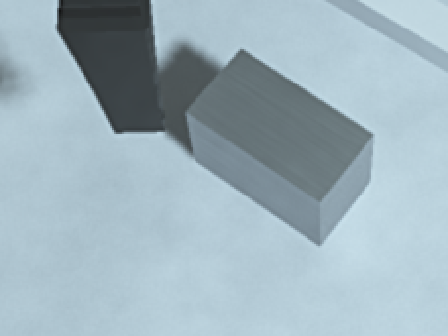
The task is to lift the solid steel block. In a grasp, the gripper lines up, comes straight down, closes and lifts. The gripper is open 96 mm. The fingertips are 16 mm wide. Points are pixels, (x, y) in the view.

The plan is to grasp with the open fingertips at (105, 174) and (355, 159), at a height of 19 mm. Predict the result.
A finger hits the solid steel block on the way in.
